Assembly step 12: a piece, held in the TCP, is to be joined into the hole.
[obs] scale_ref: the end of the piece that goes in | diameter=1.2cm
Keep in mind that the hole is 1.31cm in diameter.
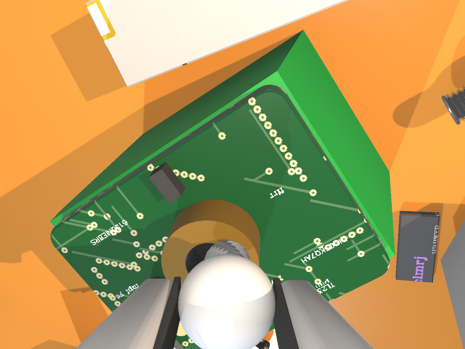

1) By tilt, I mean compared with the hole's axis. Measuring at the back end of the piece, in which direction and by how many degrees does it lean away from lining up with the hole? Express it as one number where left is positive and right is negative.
-3°
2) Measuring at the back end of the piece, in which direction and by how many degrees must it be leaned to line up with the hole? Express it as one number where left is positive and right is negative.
+3°
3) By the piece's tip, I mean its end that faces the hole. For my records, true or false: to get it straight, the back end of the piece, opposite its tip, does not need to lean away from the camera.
False
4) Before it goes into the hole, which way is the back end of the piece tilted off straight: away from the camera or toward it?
The back end is tilted 12° toward the camera.
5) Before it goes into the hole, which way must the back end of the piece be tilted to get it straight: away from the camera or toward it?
The back end must be tilted 12° away from the camera.
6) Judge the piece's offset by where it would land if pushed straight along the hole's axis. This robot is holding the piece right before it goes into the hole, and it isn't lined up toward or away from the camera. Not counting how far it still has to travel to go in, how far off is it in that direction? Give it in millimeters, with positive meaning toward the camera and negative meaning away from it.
+4 mm
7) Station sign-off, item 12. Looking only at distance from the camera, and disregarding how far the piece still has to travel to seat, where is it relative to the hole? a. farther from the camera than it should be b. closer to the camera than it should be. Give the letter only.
b
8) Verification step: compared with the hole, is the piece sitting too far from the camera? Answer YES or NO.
NO
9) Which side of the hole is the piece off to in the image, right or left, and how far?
Right, 4 mm
